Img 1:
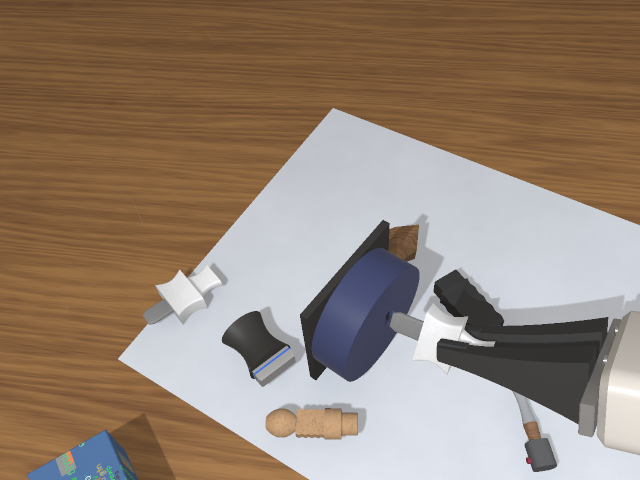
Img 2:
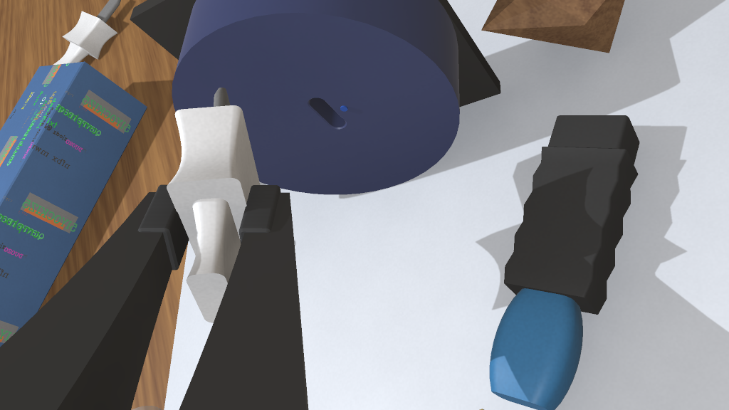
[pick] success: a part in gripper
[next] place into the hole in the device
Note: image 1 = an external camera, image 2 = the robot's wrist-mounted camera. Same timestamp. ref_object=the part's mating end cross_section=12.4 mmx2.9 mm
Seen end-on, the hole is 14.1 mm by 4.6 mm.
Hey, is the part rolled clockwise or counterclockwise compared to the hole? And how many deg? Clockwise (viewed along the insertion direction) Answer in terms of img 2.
clockwise, 31°
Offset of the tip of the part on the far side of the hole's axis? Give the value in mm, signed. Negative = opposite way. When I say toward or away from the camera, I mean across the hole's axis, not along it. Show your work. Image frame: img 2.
Img 2: tip at (224, 100), hole at (327, 113)
Img 1: tip at (391, 319), hole at (387, 318)
Let g be the gap along the axis, d the offset away from img 2's camera, and s the offset to the right in img 2
s ≈ -26.6 mm
In img 2 it looks -0.3 mm out along the axis: 0.79 g + 0.61 d + 0.06 s = -0.3
In img 1 it looks -0.7 mm across the axis (down is positive): 0.94 d - 0.34 s = -0.7
Solving: g = 9.6 mm, d = -10.4 mm
So: -10.4
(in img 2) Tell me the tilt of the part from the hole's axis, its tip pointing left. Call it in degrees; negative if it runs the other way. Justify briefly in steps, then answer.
Tip at (224, 100)
50 mm back along its center line: (215, 276)
If it were straight, that would be at (184, 288)
The difference has a component of 30.7 px right
At about 5.02 px/mm, that's 30.7 / 5.02 = 6.1 mm
Its tail end leans asin(6.1 / 50) = 7° that way, so its tip points left
So: 7
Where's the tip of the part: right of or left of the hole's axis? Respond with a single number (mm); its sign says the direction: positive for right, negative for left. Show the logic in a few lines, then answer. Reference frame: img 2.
Tip at (224, 100), hole at (327, 113)
Gap along the axis ≈ 9.8 mm
Pushed straight in, it lands at (231, 70)
Its miss has a component of 101.8 px left
Scale that way ≈ 3.83 px/mm
Offset = 101.8 / 3.83 = 26.6 mm
So: -26.6
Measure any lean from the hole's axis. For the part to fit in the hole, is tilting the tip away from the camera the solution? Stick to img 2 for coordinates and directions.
No
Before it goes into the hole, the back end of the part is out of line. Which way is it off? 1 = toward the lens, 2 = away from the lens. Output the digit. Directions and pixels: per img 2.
1
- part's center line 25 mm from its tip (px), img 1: (434, 336)
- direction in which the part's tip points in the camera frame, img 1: [-0.89, -0.33, 0.32]
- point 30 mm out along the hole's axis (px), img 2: (317, 208)
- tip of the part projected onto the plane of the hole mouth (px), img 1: (377, 310)
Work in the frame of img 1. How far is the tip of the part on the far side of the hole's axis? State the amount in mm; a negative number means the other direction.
-28.6
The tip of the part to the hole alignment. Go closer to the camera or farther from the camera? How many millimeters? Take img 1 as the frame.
farther, 28.6 mm
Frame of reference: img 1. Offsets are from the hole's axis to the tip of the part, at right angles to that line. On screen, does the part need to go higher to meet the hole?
No
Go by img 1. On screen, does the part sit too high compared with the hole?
Yes
